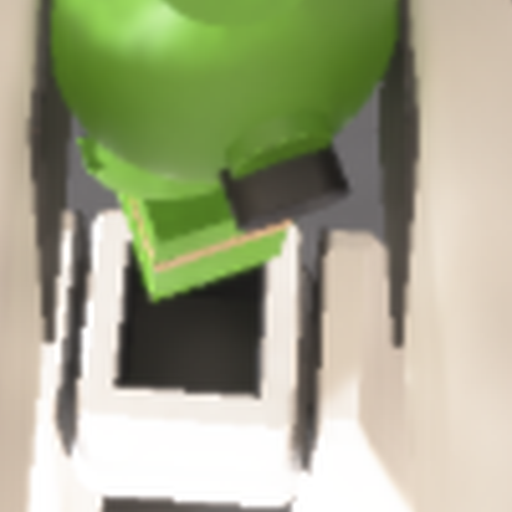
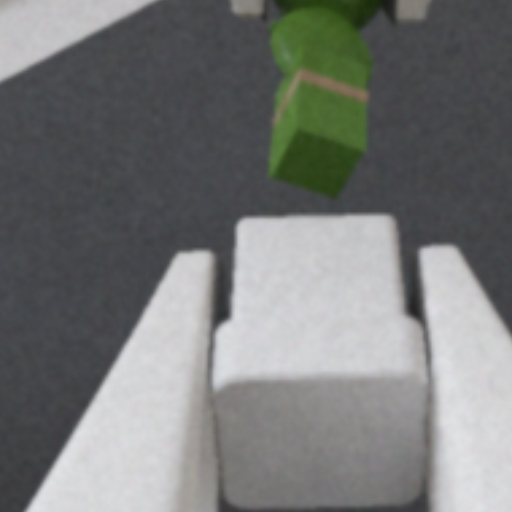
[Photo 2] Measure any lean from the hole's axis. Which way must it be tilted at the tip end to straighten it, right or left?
right
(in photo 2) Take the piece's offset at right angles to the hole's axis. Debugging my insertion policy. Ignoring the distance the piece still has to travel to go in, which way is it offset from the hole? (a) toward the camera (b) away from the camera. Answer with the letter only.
b
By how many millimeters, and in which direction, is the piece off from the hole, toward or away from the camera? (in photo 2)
2.2 mm away from the camera
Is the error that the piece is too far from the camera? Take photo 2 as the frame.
Yes
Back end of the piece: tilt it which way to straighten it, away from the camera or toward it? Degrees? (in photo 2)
Away from the camera, 3°
